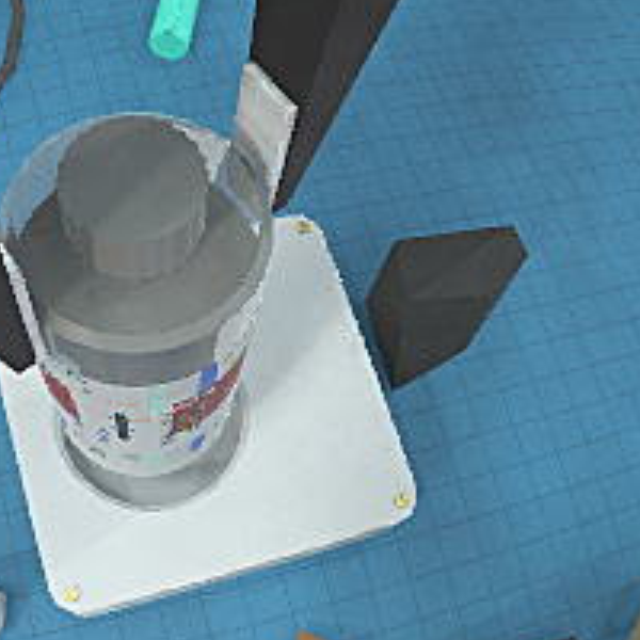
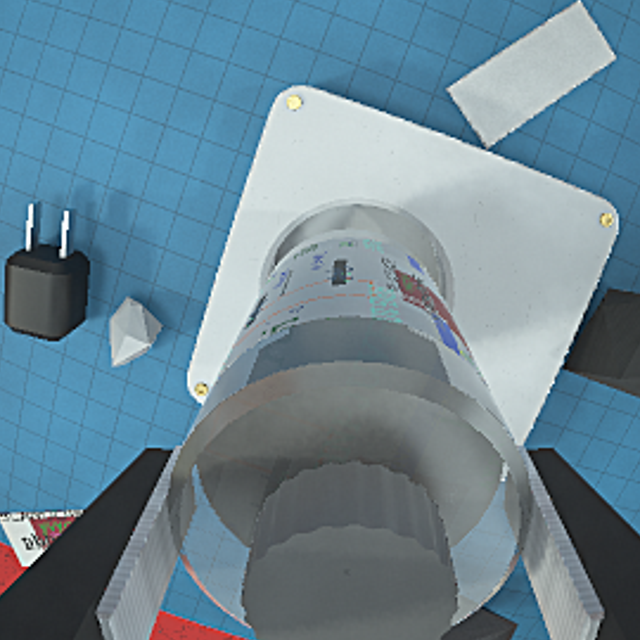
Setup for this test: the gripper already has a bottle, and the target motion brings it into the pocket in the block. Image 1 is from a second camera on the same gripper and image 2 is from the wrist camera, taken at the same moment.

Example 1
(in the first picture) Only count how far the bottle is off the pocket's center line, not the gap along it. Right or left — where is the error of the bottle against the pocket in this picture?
Left
